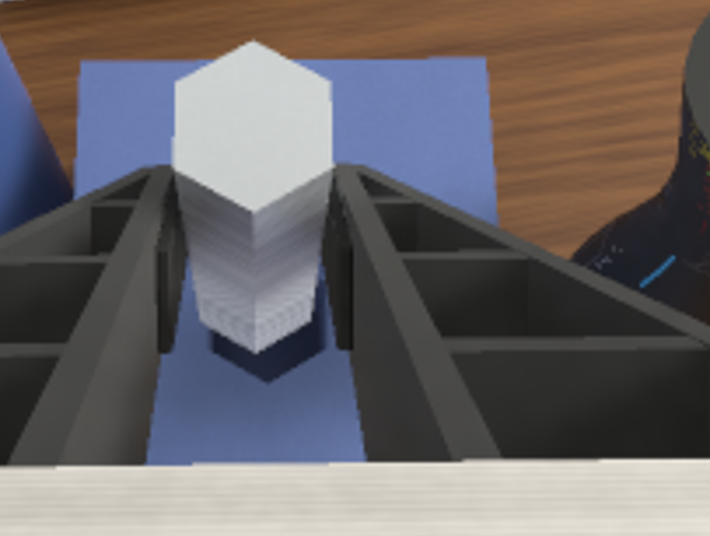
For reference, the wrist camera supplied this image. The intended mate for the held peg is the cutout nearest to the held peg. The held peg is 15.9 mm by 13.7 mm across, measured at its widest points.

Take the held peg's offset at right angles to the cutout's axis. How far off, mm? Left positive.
2 mm
